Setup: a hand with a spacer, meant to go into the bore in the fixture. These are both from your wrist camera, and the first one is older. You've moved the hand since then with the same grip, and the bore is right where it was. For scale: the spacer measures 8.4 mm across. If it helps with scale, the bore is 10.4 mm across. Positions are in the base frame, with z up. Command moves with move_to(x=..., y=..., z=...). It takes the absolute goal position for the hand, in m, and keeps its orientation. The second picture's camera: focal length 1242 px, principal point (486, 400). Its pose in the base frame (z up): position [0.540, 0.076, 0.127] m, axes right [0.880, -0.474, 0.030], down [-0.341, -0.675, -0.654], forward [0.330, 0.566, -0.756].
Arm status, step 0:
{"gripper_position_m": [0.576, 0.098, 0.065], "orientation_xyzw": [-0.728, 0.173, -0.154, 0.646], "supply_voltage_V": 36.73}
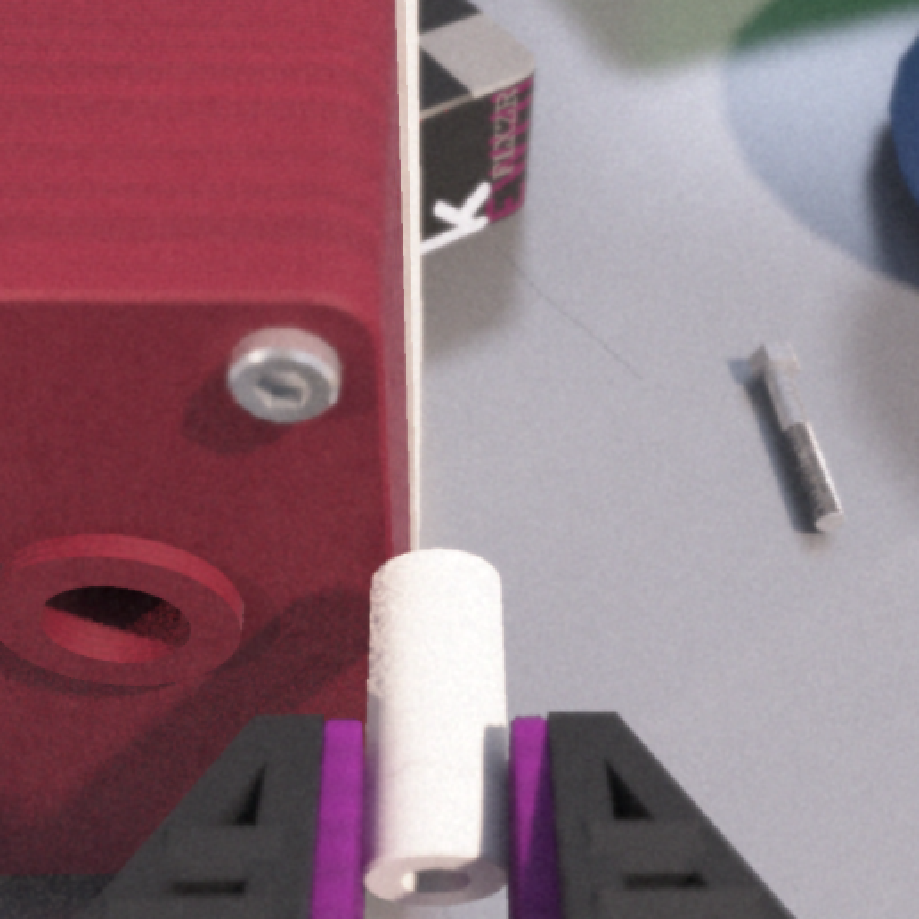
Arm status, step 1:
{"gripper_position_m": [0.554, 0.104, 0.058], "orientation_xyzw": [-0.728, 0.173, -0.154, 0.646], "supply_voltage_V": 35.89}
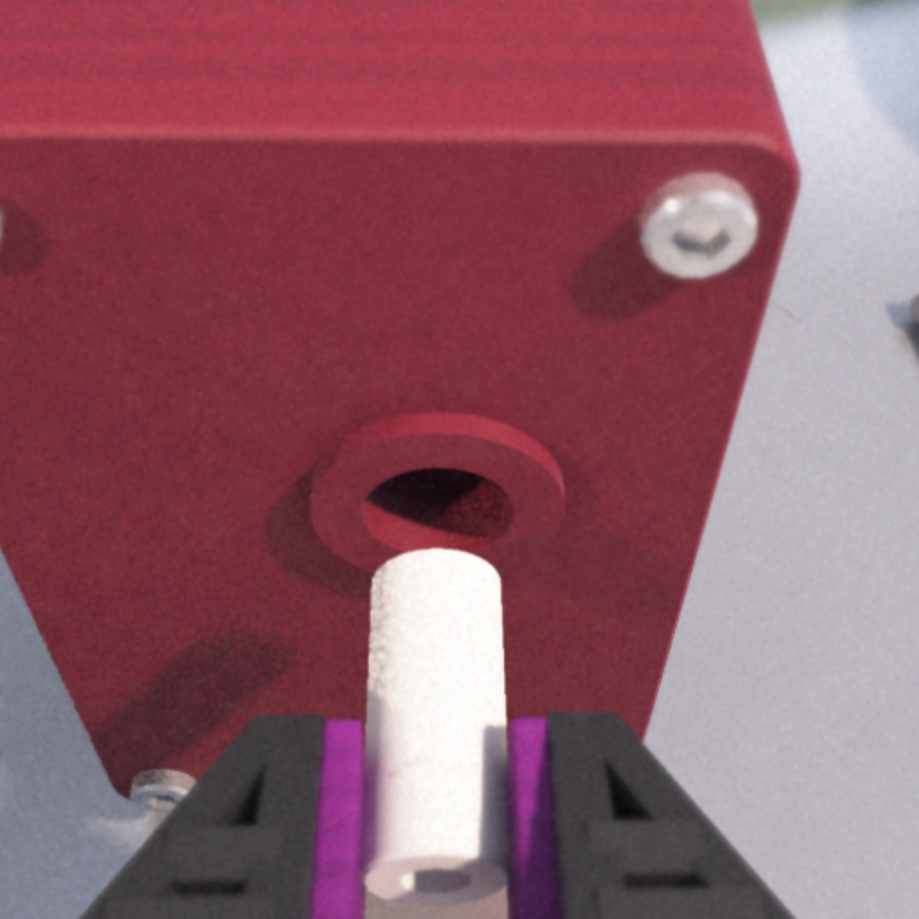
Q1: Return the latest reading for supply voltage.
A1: 35.89 V

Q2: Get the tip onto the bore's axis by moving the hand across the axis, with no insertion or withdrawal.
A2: move_to(x=0.554, y=0.104, z=0.058)

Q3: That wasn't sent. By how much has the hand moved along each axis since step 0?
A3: [-0.022, 0.006, -0.007]
